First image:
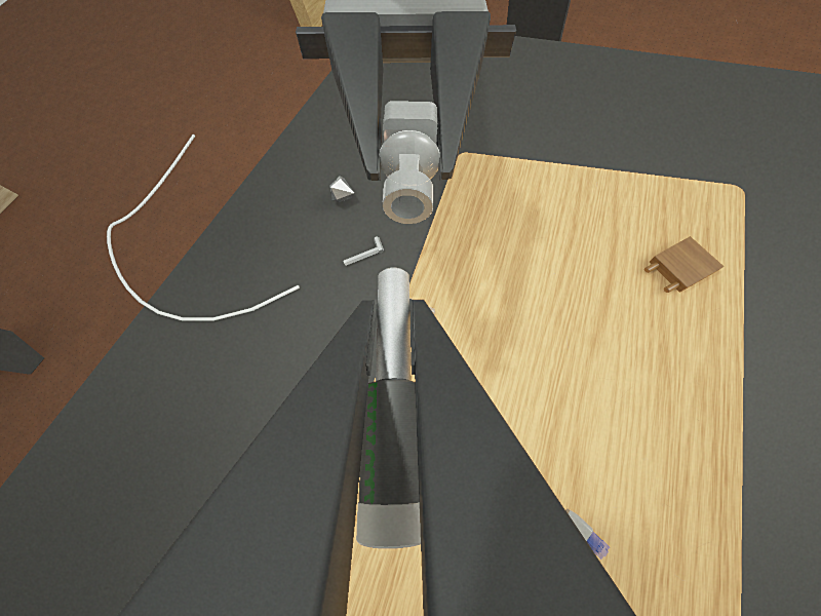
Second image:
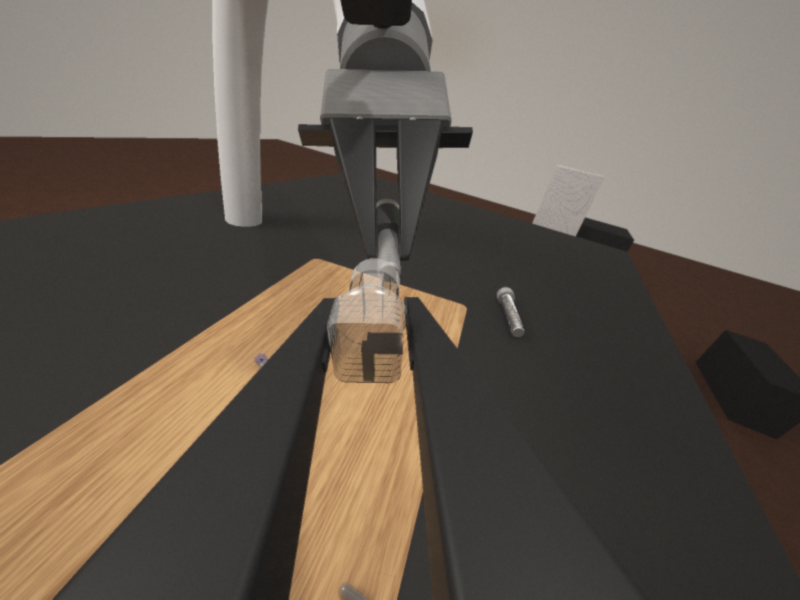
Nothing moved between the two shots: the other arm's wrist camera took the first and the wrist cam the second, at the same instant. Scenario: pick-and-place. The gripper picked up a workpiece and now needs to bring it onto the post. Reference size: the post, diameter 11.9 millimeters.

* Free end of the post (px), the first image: [393, 274]
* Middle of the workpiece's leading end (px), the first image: [407, 207]
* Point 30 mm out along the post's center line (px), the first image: [393, 214]
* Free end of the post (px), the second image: [389, 273]
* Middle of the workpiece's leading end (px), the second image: [375, 279]
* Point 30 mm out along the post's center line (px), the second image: [390, 310]
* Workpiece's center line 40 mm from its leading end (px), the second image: [367, 345]
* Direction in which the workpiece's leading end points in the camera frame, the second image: [0.00, -0.58, 0.81]
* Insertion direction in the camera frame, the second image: [-0.04, -0.59, 0.81]
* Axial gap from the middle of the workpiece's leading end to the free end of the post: 23.0 mm
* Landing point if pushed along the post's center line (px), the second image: [376, 253]
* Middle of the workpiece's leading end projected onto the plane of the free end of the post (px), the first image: [408, 257]

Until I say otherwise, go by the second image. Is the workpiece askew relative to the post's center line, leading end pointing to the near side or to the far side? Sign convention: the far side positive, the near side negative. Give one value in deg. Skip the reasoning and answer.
1

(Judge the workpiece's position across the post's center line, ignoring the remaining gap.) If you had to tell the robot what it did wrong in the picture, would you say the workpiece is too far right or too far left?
I'd say it's too far left.

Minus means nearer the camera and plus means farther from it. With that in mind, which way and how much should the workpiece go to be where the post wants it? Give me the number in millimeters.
+11.2 mm

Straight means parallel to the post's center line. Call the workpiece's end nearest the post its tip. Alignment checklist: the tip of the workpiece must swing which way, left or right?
left

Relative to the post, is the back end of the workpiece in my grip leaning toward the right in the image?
No

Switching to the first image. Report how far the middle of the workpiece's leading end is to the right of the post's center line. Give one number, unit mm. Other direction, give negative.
5.7

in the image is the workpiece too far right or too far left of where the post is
too far right
